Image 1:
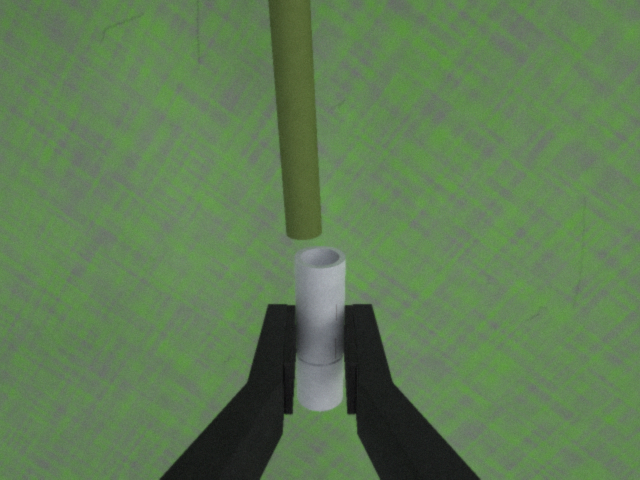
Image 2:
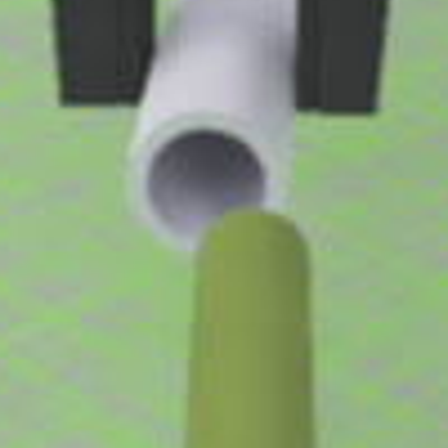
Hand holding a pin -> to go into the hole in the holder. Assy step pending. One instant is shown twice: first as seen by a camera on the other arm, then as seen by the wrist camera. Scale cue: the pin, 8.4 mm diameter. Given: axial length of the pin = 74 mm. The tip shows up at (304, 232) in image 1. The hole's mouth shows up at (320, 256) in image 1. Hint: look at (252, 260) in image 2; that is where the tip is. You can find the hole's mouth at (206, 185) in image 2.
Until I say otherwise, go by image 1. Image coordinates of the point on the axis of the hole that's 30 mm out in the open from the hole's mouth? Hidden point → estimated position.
(320, 129)

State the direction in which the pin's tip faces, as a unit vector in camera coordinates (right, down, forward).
[0.05, 0.91, 0.41]

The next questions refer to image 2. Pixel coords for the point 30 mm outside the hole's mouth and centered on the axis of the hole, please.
(174, 367)

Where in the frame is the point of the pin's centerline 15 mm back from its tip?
(251, 352)

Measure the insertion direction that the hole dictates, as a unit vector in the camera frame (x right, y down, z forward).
[0.06, -0.45, 0.89]

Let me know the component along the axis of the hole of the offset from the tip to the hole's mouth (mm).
4

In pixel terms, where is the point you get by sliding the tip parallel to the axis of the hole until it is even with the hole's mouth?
(255, 236)

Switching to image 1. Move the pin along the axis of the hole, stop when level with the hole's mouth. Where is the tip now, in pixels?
(304, 249)

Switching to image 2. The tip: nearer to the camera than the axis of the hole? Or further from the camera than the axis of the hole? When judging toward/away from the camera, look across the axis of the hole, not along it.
further

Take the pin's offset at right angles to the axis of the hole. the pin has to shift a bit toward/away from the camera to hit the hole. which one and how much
toward, 4 mm

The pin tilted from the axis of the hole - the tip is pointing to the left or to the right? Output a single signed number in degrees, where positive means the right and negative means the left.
-3

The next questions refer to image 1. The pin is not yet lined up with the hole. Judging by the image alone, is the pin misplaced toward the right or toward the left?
Toward the left

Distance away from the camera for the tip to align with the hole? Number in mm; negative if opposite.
-4

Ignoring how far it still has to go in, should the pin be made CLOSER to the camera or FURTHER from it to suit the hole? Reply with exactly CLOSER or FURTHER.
CLOSER
